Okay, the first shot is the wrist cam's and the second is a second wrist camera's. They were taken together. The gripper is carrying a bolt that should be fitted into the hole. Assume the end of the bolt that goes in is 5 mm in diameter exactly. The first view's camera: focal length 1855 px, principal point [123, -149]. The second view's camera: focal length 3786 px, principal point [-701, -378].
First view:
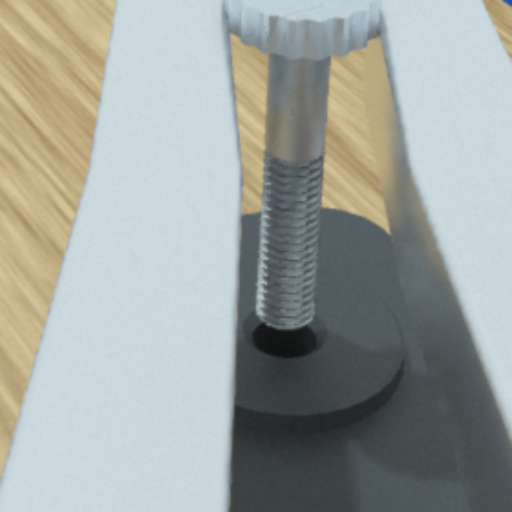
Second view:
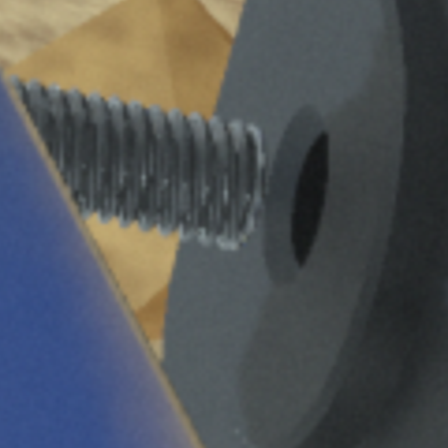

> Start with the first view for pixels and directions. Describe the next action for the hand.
It's lined up and straight, so push it straight in.
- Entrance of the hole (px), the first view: [284, 330]
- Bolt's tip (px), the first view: [285, 312]
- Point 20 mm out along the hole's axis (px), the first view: [296, 125]
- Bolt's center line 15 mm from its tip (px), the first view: [293, 159]
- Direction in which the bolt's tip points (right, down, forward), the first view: [-0.01, 0.92, 0.40]
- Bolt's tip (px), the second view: [247, 188]
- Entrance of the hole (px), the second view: [295, 195]
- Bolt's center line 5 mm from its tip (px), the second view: [121, 162]
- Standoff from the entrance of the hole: 2 mm
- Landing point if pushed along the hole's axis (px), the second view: [294, 198]
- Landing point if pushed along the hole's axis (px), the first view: [284, 331]
